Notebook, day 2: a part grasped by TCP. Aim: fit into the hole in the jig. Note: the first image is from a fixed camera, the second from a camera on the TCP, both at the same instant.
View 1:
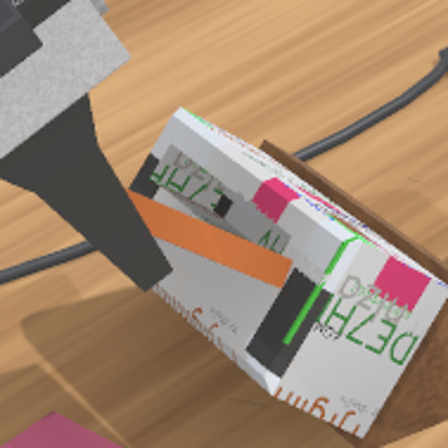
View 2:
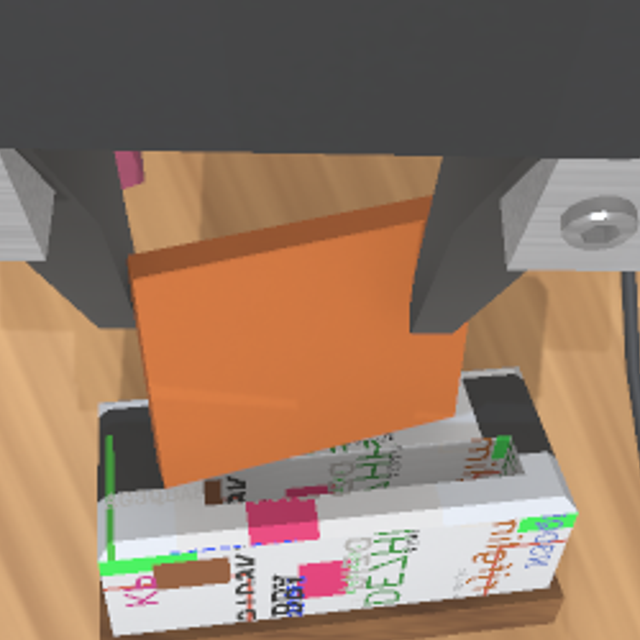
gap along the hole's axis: 1.1 mm
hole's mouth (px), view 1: (217,205)
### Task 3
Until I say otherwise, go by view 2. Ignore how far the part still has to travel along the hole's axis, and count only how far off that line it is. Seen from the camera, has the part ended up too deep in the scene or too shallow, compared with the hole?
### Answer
Too deep
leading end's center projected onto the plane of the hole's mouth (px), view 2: (308,445)
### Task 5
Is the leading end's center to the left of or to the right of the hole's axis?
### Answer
left
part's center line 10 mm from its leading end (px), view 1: (166,225)
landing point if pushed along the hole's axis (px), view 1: (220,248)
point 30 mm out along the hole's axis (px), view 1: (74,130)
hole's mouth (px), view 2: (363,469)
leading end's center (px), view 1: (215,245)
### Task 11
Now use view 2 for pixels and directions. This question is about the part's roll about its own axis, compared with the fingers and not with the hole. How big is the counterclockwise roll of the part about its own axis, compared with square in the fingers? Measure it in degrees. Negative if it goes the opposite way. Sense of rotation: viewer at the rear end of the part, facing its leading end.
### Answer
+17.6
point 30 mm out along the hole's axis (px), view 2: (383,309)
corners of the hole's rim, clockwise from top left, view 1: (170,143), (291,236), (269,273), (150,177)
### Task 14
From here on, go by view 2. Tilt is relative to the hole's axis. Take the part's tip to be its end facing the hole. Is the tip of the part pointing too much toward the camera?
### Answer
Yes
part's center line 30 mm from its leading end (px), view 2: (309,269)
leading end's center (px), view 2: (309,440)
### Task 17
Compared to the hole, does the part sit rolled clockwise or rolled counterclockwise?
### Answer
counterclockwise
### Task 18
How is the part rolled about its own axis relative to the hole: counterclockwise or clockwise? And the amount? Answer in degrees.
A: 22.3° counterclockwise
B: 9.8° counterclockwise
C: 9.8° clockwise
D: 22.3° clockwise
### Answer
B
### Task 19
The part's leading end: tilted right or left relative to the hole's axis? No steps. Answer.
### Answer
right
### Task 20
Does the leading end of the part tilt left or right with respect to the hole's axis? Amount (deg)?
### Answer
right, 2.4°
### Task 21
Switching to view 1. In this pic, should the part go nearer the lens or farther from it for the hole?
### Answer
Farther
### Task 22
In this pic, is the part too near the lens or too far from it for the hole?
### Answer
Too near
